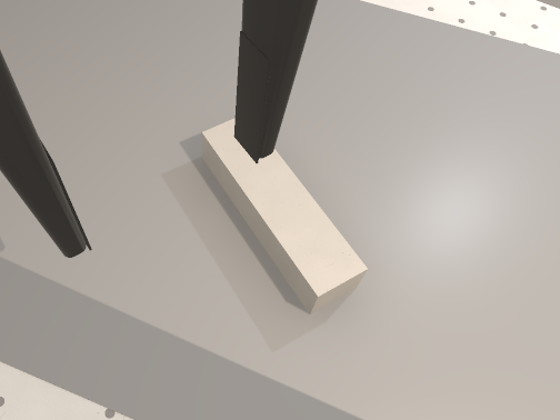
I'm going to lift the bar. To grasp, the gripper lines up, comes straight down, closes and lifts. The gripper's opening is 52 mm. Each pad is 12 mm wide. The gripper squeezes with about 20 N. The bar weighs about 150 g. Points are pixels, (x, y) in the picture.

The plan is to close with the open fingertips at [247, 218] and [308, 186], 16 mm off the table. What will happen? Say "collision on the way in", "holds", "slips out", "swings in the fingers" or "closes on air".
holds
